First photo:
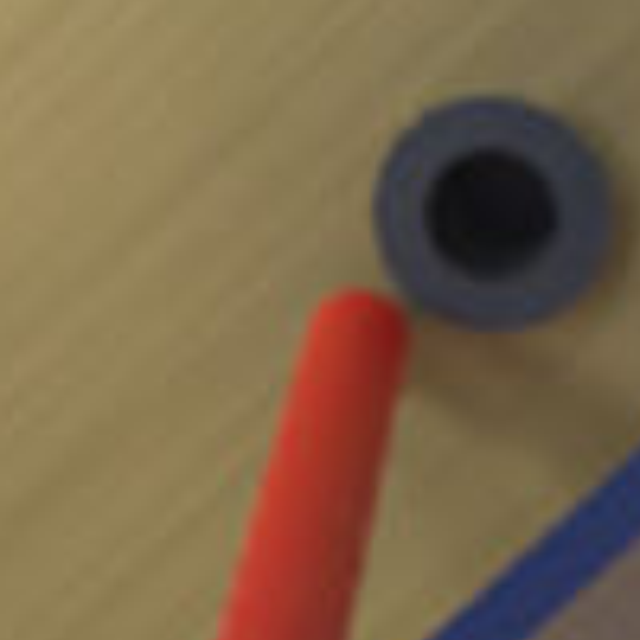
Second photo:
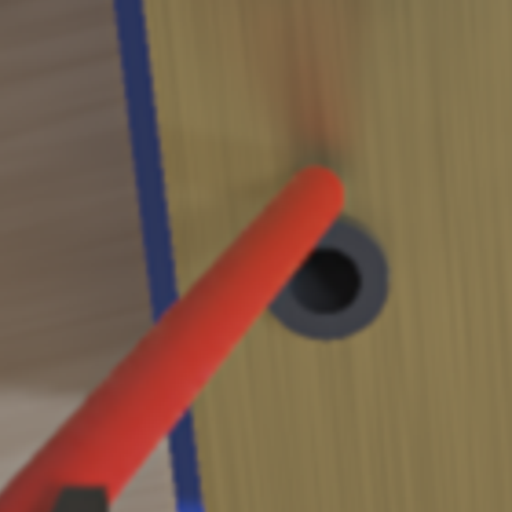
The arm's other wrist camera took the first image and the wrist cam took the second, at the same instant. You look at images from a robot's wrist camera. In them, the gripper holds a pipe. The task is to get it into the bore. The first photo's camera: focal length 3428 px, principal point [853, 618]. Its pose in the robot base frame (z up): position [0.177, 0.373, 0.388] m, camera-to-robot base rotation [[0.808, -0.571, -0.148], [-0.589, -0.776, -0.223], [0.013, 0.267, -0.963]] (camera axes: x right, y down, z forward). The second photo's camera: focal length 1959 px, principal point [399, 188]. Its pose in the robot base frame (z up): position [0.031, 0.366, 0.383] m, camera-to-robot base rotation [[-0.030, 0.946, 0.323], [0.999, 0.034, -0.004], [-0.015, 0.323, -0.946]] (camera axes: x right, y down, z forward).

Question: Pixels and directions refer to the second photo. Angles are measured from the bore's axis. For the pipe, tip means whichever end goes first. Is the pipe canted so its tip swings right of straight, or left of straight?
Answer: Right
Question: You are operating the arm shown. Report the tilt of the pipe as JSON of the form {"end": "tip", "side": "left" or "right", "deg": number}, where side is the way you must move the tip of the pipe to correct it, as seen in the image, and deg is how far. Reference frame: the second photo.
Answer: {"end": "tip", "side": "left", "deg": 9}
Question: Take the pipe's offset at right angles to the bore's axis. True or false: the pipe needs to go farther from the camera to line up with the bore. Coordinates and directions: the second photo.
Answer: True
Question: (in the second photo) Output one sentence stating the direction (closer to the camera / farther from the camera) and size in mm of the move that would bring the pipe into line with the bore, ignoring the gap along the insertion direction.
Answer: Move it 13.3 mm farther from the camera.
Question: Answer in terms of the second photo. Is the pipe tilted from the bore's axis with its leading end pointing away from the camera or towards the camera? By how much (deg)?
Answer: Away, 3 deg
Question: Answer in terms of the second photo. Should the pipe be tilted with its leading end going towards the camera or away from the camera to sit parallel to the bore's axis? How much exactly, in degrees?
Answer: Towards, 3 deg
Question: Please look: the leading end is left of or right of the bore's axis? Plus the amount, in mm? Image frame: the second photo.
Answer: Left, 3.1 mm
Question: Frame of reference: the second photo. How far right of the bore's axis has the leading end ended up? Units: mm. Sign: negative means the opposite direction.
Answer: -3.1
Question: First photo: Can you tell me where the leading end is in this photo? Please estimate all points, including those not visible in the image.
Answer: [359, 338]
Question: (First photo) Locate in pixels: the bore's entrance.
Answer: [491, 215]
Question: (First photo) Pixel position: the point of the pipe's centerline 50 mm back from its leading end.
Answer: [289, 615]
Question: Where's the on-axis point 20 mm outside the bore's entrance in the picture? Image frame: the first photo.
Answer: [466, 258]
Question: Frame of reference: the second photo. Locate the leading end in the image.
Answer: [316, 194]
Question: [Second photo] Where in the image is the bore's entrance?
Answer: [325, 281]
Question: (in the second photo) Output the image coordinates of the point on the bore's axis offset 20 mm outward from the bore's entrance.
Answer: [317, 337]
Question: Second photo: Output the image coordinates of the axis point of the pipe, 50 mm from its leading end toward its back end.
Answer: [224, 302]
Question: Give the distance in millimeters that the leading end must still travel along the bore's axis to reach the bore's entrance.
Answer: 2.3 mm
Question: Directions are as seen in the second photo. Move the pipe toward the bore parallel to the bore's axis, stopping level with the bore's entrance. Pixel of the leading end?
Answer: [316, 189]
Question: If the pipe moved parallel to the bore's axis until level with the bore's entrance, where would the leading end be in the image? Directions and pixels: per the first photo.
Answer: [363, 332]
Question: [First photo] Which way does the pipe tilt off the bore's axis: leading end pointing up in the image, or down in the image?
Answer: Up
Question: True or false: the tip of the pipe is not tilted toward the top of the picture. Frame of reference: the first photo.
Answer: False
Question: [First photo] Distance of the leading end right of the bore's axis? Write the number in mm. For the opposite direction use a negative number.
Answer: -10.2
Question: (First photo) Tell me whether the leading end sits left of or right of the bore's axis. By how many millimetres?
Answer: Left, 10.2 mm
